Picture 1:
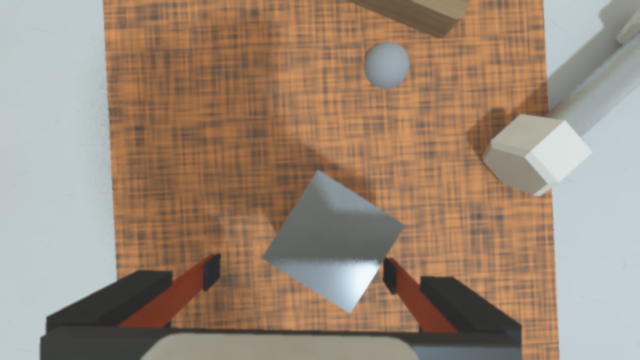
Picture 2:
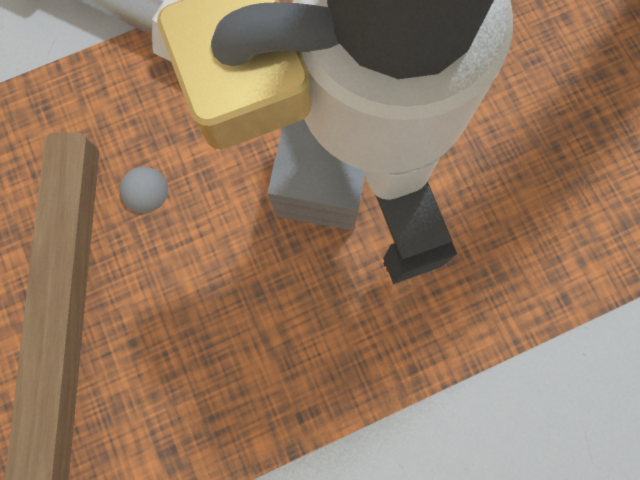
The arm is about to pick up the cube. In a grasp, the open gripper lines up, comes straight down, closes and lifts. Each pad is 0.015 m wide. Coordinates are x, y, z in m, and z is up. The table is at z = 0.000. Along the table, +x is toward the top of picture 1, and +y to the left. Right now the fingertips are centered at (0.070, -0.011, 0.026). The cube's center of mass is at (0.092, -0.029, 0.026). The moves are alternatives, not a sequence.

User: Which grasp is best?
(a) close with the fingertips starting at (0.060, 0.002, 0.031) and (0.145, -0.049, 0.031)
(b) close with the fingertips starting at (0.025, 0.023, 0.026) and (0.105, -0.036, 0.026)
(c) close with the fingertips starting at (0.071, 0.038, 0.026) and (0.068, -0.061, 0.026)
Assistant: (a)

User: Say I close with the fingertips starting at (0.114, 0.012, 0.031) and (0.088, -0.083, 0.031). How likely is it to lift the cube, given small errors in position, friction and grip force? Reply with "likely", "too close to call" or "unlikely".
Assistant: likely

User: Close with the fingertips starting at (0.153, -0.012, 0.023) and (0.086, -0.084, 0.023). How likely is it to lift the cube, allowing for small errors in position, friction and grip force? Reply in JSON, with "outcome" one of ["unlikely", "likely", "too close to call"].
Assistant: {"outcome": "unlikely"}

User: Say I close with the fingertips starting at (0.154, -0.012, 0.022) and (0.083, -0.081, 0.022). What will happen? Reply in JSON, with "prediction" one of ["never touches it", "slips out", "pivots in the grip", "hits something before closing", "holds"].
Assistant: {"prediction": "slips out"}

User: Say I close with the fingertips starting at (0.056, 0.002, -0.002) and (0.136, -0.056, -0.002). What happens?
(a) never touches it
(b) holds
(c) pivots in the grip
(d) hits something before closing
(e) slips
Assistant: d

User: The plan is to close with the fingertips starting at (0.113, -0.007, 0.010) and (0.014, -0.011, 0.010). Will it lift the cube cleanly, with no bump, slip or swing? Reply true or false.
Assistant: false

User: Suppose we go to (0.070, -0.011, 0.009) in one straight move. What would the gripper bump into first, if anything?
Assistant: Nothing
